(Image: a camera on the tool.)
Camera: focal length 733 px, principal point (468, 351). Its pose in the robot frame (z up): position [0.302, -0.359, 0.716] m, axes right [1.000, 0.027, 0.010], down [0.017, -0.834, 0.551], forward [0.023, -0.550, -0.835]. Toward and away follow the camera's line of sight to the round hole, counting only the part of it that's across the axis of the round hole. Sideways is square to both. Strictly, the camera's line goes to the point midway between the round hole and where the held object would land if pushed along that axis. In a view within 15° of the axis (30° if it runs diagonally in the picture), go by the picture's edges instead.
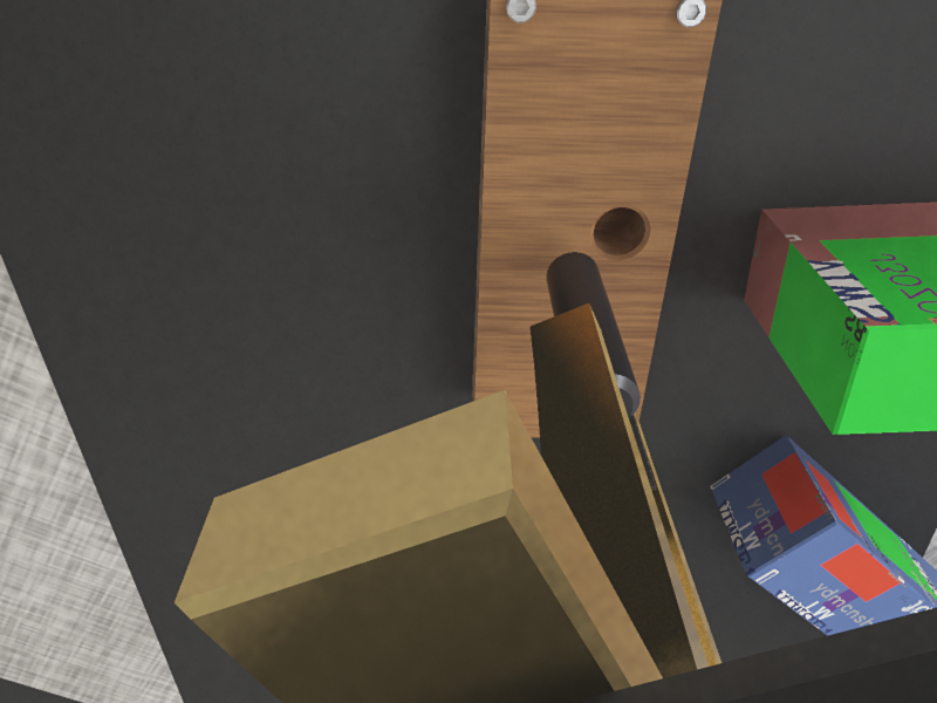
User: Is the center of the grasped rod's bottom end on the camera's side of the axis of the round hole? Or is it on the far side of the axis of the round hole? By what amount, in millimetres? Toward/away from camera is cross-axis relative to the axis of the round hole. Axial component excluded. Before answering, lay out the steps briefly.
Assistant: Tip at (571, 272), round hole at (620, 233)
Gap along the axis ≈ 8.8 mm
Pushed straight in, it lands at (566, 253)
Its miss has a component of 0.2 px away from the camera
Scale that way ≈ 4.15 px/mm
Offset = 0.2 / 4.15 = 0.0 mm
Answer: 0.0 mm
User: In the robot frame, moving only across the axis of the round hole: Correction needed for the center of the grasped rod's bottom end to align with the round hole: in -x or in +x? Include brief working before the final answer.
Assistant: Move right ≈ 12.1 mm, along [0.91, 0.41, 0.00]
Move away from the camera ≈ 0.0 mm, along [0.41, -0.91, 0.00]
x: 12.1 × 0.91 + 0.0 × 0.41 = 11.0 mm
Answer: +x
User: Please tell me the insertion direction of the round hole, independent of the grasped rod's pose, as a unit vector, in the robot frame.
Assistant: [0.00, 0.00, -1.00]
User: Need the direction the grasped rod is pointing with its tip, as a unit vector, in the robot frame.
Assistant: [0.00, 0.01, -1.00]
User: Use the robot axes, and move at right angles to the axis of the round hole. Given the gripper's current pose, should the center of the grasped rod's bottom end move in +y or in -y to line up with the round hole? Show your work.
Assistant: Move right ≈ 12.1 mm, along [0.91, 0.41, 0.00]
Move away from the camera ≈ 0.0 mm, along [0.41, -0.91, 0.00]
y: 12.1 × 0.41 + 0.0 × -0.91 = 5.0 mm
Answer: +y
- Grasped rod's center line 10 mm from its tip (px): (578, 296)
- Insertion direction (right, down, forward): [-0.01, -0.55, 0.83]
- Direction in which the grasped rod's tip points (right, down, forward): [-0.01, -0.56, 0.83]
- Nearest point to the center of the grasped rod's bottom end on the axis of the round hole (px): (628, 251)
